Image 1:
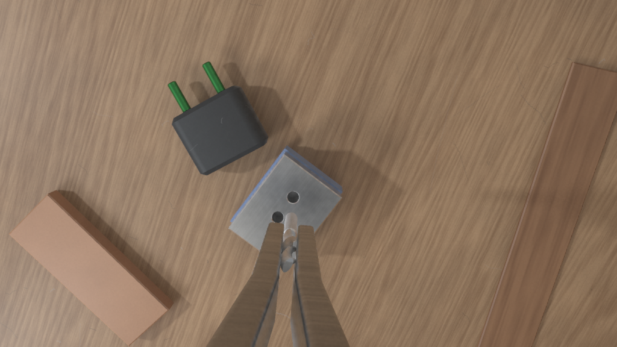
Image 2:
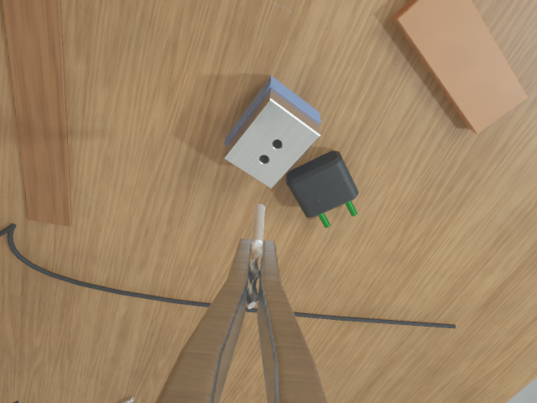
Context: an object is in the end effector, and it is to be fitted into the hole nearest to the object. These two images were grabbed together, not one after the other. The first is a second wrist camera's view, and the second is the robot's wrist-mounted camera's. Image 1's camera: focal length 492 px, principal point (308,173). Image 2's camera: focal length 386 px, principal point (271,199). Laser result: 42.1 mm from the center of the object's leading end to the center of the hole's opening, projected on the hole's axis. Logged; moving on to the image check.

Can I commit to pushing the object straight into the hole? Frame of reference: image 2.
Yes. It's lined up and straight, so guide it straight in.
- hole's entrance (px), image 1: (293,197)
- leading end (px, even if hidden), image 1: (291,218)
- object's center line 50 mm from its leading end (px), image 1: (288,260)
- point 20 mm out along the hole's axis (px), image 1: (292,206)
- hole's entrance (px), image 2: (264,159)
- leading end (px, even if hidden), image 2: (260,207)
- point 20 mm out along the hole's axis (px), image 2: (262,180)
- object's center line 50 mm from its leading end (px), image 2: (252,295)
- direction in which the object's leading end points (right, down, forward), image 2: [0.03, -0.59, 0.81]
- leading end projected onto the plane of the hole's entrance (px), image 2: (264,159)
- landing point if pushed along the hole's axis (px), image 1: (293,197)
